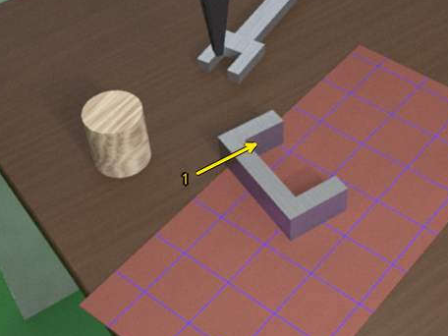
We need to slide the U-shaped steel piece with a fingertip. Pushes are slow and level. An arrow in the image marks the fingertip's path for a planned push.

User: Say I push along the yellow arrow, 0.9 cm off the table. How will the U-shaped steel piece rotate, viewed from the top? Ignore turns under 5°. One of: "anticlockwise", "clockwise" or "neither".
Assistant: clockwise

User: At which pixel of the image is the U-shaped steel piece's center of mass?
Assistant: (273, 177)

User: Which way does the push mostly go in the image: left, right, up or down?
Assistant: right

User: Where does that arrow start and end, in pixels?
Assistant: From (197, 173) to (254, 144)
